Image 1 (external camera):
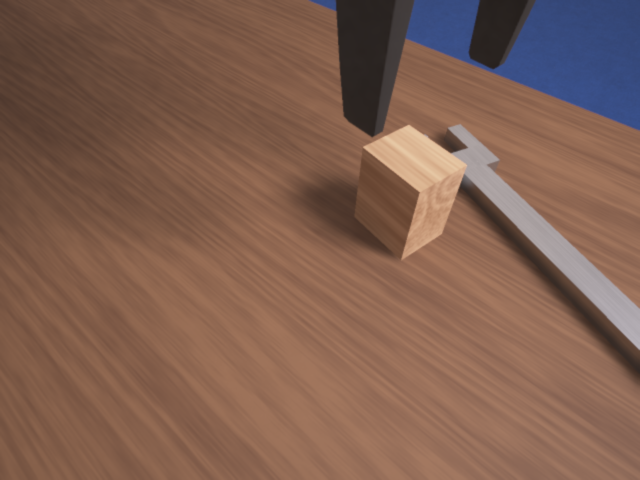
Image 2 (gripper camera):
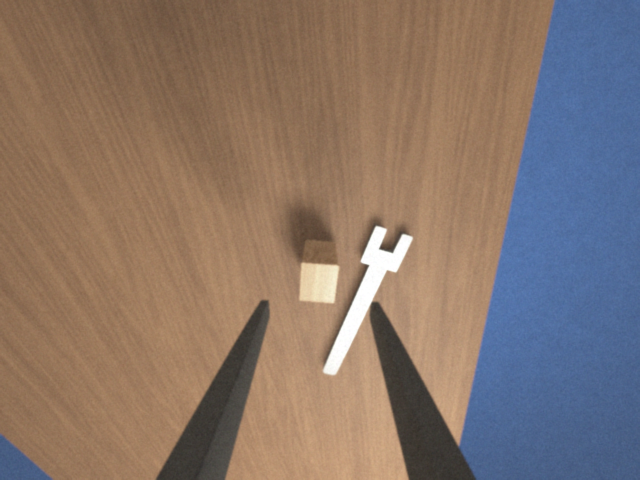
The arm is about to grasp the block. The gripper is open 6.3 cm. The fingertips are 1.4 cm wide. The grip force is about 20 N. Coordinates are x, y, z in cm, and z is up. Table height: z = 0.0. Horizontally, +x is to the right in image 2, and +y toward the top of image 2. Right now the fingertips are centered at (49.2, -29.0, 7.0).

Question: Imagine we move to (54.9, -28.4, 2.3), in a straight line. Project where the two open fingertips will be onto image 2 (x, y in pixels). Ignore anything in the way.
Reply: (351, 263) and (429, 264)

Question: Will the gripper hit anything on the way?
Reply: Yes

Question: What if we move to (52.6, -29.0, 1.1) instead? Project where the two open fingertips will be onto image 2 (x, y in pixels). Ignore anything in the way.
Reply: (323, 262) and (396, 263)

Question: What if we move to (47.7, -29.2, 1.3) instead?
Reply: (267, 265) and (340, 266)

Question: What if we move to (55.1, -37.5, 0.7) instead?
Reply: (347, 333) and (408, 334)

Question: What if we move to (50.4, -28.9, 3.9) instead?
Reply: (294, 279) and (377, 280)
